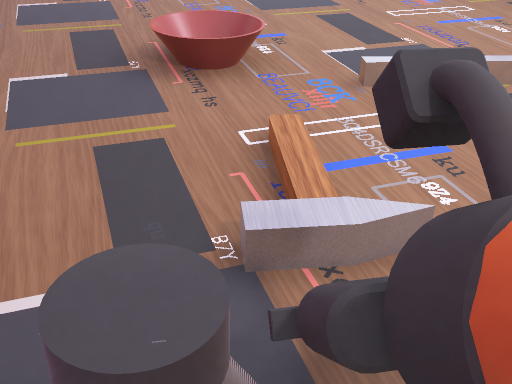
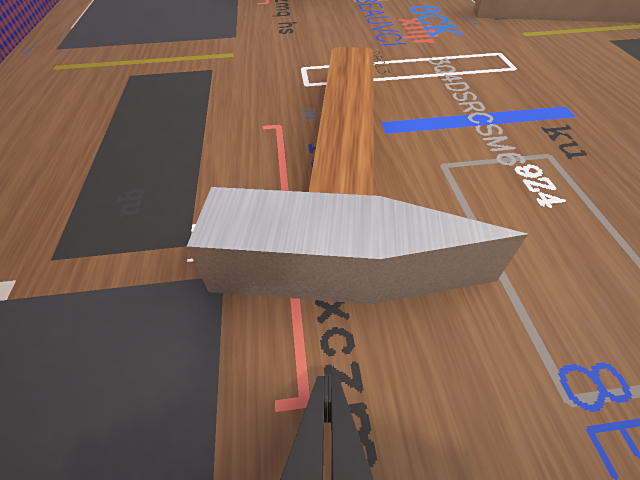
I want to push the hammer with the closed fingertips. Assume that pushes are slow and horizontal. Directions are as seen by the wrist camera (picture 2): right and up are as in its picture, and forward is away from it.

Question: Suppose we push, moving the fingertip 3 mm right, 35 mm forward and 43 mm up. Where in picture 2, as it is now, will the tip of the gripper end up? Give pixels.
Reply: (332, 249)

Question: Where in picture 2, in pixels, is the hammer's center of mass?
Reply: (328, 234)

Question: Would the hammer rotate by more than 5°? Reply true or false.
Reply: false

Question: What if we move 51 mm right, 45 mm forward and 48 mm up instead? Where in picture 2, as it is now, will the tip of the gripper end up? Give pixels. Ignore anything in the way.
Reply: (438, 239)
